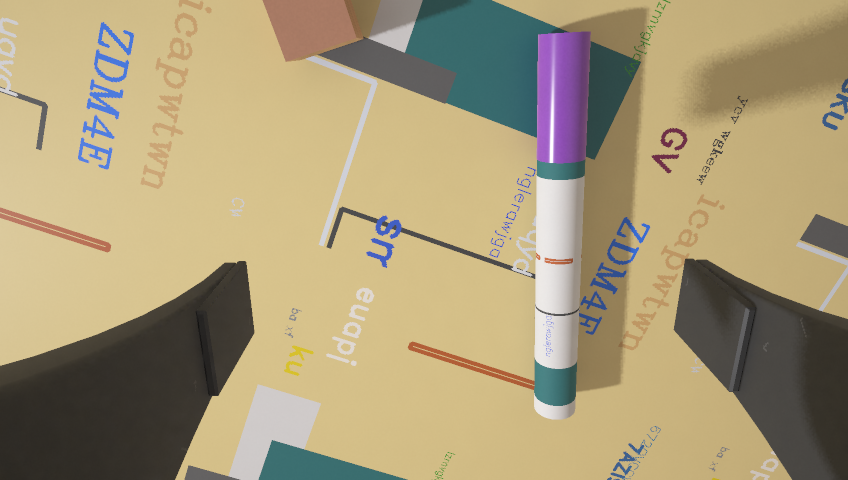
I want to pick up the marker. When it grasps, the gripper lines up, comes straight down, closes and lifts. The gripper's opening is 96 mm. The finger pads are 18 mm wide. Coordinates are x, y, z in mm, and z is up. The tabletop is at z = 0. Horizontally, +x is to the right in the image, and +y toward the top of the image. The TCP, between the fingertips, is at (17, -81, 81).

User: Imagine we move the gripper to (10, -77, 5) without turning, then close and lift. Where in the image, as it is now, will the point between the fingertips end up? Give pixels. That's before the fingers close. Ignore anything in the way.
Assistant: (426, 195)

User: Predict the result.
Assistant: A finger hits the marker on the way in.

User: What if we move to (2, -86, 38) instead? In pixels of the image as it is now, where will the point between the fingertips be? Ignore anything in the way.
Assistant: (402, 250)

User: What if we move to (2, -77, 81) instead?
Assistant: (398, 280)

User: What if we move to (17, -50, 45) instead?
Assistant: (457, 135)
